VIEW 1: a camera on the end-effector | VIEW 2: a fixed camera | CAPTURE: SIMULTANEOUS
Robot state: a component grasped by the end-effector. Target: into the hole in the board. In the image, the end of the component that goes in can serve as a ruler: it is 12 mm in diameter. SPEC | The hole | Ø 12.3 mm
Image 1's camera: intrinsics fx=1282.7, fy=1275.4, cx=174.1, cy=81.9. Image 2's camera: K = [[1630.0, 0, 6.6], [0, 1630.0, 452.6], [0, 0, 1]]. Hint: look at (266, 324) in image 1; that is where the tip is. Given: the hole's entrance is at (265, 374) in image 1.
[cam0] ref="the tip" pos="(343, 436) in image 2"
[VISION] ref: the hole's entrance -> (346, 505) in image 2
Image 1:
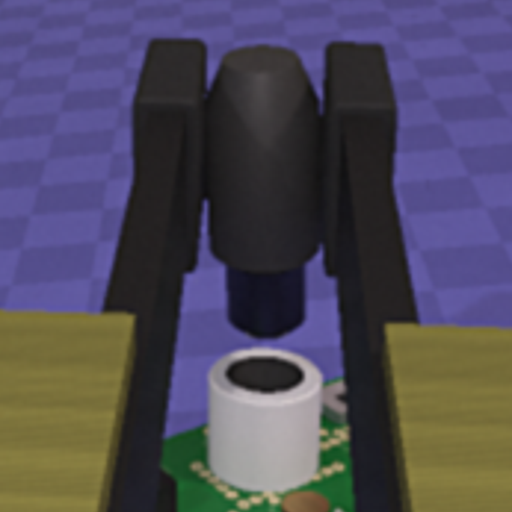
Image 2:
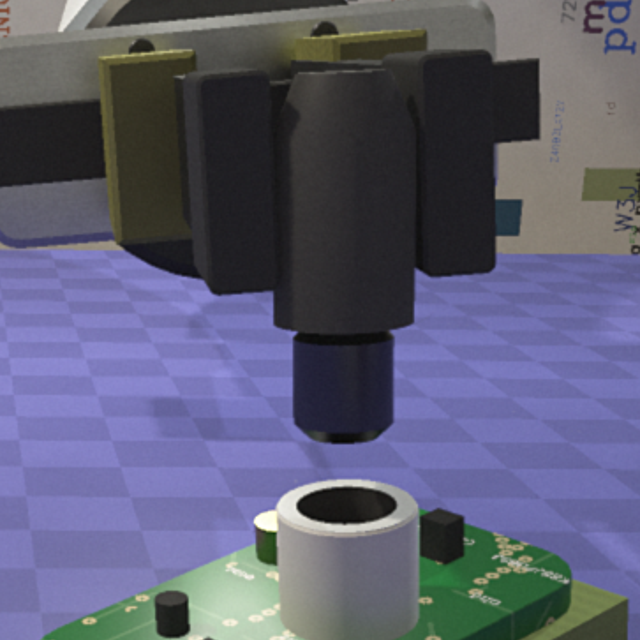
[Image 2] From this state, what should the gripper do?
Tilt the component's tail end 7.4 deg closer to the camera, pivoting on its tip. Shift the component 0.9 mm closer to the camera. Then slide it straight in.
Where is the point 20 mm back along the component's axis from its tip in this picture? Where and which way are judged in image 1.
(264, 207)
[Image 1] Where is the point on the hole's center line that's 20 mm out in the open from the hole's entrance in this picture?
(268, 253)
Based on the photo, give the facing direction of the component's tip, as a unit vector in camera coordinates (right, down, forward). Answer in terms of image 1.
[0.05, 0.93, 0.38]
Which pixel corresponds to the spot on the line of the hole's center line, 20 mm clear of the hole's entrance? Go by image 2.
(342, 350)
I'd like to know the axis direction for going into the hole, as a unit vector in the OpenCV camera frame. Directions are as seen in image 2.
[0.09, 0.93, 0.35]
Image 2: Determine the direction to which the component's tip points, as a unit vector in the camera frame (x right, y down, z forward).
[0.05, 0.97, 0.23]
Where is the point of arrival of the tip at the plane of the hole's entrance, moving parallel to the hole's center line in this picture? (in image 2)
(344, 502)
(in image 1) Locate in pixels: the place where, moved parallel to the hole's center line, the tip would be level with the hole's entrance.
(265, 377)
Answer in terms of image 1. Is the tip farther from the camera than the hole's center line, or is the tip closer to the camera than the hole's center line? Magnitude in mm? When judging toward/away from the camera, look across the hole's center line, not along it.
0.9 mm closer
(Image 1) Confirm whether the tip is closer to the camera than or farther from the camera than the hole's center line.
closer
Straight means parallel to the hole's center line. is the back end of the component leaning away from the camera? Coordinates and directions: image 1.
no
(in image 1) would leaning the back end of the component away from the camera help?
yes
